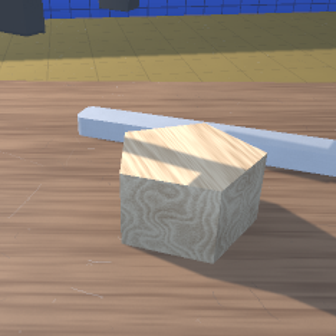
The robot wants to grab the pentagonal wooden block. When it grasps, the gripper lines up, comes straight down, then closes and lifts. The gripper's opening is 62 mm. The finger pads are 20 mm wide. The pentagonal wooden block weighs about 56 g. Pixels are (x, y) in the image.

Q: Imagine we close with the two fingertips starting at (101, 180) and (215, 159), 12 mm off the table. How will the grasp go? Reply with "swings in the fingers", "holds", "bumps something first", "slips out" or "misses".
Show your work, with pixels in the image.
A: Way in: clear.
The fingers overlap it by 22 mm from their tips.
Width at the pads: 45 mm
Once gripped, the pads press on it about 20° from head-on.
Weight: about 56 g
Center of mass: (184, 186), 25 mm horizontally from the middle of where it's gripped
The pads can hold that.
Answer: holds
